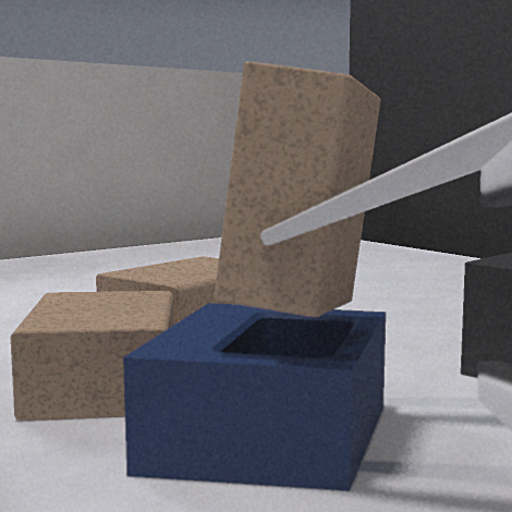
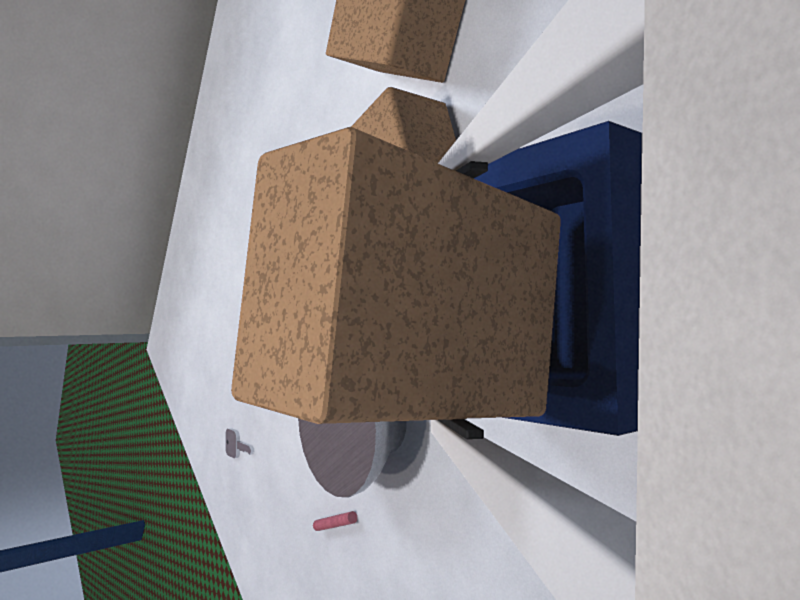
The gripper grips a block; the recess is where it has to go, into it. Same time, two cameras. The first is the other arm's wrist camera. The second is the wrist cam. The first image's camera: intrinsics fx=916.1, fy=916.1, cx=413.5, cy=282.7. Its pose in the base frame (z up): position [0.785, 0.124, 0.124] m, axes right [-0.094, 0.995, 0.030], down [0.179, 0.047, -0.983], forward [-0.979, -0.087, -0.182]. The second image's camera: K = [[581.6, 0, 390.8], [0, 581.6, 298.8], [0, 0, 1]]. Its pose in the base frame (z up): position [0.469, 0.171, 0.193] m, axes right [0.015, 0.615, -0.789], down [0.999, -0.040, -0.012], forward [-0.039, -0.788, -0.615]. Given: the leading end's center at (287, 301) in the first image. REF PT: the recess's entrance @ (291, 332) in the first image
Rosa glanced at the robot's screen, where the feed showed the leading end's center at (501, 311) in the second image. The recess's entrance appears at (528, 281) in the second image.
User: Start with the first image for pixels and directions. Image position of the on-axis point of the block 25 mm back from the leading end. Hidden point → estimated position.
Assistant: (297, 232)

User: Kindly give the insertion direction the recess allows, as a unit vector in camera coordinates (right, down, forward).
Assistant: [-0.03, 0.98, 0.18]

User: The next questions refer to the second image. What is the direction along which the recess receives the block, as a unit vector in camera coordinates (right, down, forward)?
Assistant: [0.79, 0.01, 0.61]

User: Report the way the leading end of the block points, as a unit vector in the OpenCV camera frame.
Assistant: [0.72, 0.12, 0.69]

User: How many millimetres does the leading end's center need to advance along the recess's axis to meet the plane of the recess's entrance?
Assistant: 14.1 mm

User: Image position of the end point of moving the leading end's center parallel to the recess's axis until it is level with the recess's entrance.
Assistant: (531, 311)

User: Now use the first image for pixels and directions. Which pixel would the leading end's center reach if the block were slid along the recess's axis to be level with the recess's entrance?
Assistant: (287, 339)

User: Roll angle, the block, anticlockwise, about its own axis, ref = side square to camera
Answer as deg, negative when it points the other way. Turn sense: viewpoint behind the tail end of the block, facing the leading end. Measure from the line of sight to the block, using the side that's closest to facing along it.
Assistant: -15

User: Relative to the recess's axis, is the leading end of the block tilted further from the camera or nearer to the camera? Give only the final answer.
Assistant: nearer

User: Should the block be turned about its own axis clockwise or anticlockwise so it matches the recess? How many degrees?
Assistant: anticlockwise, 3°

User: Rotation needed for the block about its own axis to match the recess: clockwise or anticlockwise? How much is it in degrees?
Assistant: anticlockwise, 3°

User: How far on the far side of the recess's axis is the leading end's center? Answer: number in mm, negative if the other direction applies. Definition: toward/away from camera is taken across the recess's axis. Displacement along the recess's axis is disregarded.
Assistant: -10.0

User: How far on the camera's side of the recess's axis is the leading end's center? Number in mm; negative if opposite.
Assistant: 10.0

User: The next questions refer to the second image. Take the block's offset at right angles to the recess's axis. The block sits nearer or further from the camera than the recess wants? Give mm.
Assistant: Nearer, 1.5 mm.

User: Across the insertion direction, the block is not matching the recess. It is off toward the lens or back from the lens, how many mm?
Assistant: Toward the lens, 1.5 mm.

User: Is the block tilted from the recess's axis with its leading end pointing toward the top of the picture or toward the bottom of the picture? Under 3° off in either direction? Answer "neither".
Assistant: down

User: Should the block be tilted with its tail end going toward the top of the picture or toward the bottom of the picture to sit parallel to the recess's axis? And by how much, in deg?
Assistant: down, 6°
